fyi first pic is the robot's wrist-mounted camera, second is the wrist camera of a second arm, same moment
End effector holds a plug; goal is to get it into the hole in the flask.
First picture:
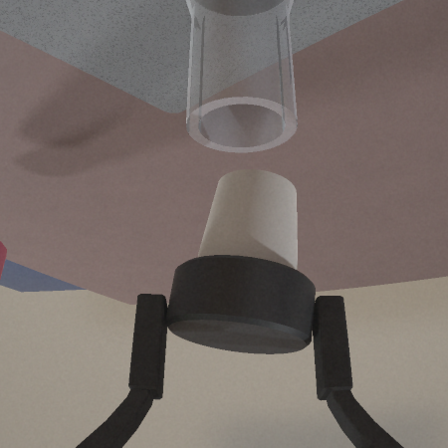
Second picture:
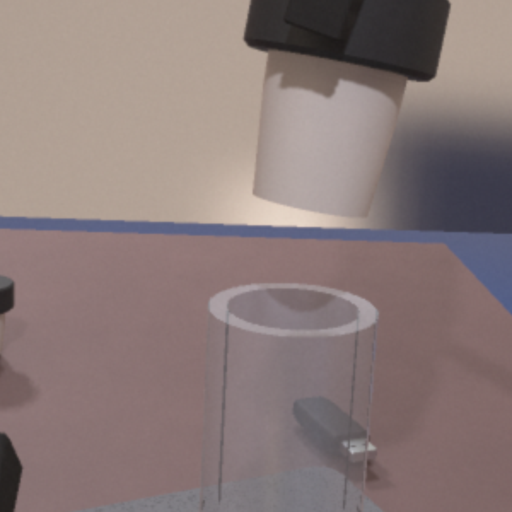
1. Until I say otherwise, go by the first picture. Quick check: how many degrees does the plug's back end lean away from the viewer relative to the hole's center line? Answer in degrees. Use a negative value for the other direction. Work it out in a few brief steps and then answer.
Leading end at (257,190)
30 mm back along its center line: (241,305)
If it were straight, that would be at (259,309)
The difference has a component of 2.4 px toward the viewer
At about 0.74 px/mm, that's 2.4 / 0.74 = 3.2 mm
Its back end leans asin(3.2 / 30) = 6° that way, so its leading end points away from the viewer
So: -6
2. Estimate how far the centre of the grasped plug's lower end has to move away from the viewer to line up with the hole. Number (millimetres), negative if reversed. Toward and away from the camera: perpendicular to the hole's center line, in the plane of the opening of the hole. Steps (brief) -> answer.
The first picture: leading end at (257,190), hole at (241,127)
The second picture: leading end at (310,204), hole at (293,307)
Let g be the gap along the axis, d the offset away from the first picture's camera, and s the offset to the right in the first picture
s ≈ 3.6 mm
In the first picture it looks 15.7 mm out along the axis: 0.87 g + 0.5 d - 0.01 s = 15.7
In the second picture it looks 1.8 mm across the axis (right is positive): -0.98 d - 0.21 s = 1.8
Solving: g = 19.6 mm, d = -2.6 mm
So: 2.6
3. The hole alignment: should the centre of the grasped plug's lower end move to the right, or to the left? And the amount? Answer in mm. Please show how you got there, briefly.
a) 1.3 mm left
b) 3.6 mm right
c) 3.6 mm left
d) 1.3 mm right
Leading end at (257,190), hole at (241,127)
Gap along the axis ≈ 19.7 mm
Pushed straight in, it lands at (255,122)
Its miss has a component of 13.5 px to the right
Scale that way ≈ 3.72 px/mm
Offset = 13.5 / 3.72 = 3.6 mm
So: c
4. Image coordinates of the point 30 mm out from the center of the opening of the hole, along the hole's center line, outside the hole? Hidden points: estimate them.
(243,233)
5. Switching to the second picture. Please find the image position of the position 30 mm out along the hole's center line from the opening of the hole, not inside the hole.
(303,140)
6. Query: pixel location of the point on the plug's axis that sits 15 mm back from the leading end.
(327,117)
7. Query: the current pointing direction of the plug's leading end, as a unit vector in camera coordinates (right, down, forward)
[-0.19, 0.98, 0.10]
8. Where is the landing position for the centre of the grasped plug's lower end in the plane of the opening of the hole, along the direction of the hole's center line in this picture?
(303,315)
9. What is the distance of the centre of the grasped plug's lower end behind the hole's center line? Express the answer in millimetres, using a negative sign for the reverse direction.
-4.1
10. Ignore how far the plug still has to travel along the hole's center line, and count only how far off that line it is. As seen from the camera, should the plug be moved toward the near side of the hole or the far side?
far
